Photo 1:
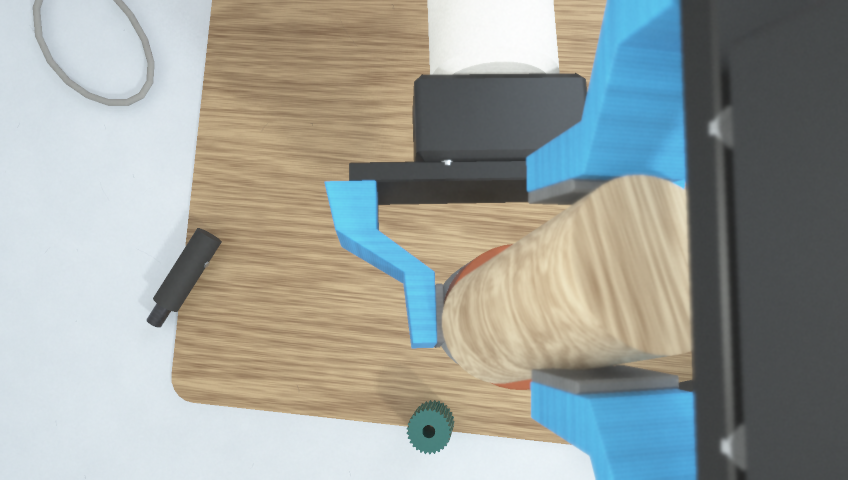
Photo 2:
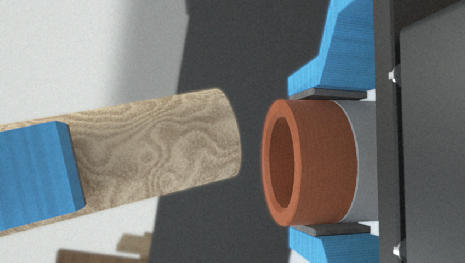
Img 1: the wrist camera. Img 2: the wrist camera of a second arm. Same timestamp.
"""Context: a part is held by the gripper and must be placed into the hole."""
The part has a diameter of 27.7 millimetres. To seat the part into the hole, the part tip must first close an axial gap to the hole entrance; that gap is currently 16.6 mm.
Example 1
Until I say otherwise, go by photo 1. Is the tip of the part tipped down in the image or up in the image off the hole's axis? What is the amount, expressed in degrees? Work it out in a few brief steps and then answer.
Tip at (497, 324)
50 mm back along its center line: (607, 280)
If it were straight, that would be at (551, 326)
The difference has a component of 46.1 px up in the image
At about 6.07 px/mm, that's 46.1 / 6.07 = 7.6 mm
Its tail end leans asin(7.6 / 50) = 9° that way, so its tip points down in the image
Answer: Down, 9°
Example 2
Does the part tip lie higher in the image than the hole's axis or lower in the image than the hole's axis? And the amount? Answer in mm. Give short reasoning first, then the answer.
Tip at (497, 324), hole at (520, 315)
Gap along the axis ≈ 16.6 mm
Pushed straight in, it lands at (486, 324)
Its miss has a component of 8.2 px down in the image
Scale that way ≈ 3.81 px/mm
Offset = 8.2 / 3.81 = 2.2 mm
Answer: Lower, 2.2 mm
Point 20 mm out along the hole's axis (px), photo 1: (538, 315)
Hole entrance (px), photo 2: (277, 161)
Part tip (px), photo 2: (223, 132)
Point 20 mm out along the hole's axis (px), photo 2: (213, 162)
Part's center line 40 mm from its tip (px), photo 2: (86, 162)
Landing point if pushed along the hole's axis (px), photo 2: (274, 132)
